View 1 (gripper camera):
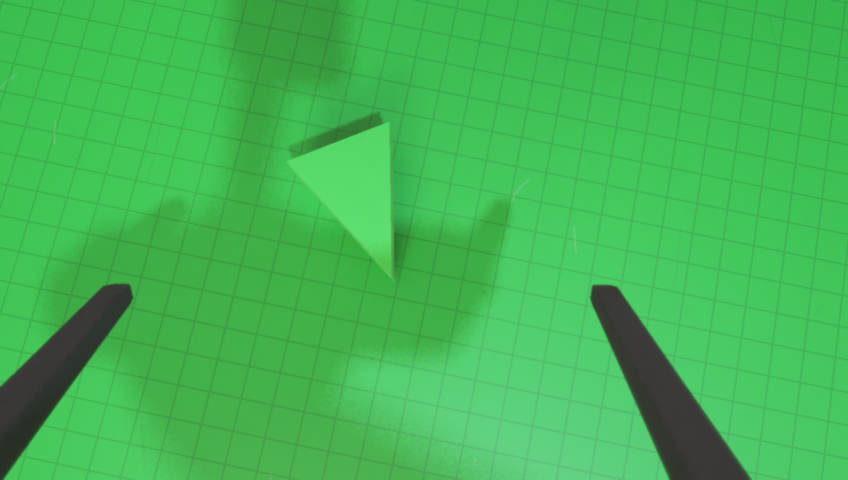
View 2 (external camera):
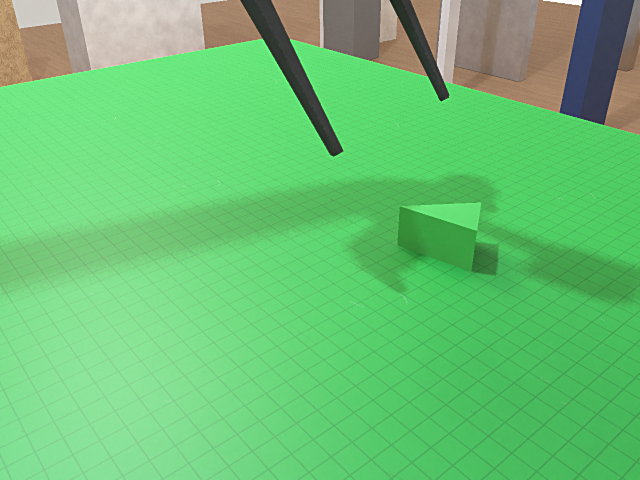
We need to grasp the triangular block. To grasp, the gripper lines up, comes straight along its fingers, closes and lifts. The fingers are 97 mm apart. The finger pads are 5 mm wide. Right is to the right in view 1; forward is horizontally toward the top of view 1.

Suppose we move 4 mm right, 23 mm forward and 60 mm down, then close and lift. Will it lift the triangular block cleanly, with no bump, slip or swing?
Yes
